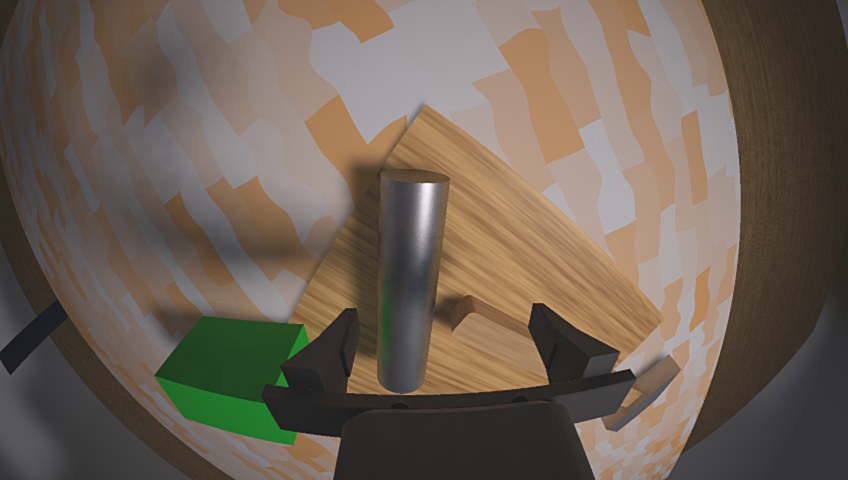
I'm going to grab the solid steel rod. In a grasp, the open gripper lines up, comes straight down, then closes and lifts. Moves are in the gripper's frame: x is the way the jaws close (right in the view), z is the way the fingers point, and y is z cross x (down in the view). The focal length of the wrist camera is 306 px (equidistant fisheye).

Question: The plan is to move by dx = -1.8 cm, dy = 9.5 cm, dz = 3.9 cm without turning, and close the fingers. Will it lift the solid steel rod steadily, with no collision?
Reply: No
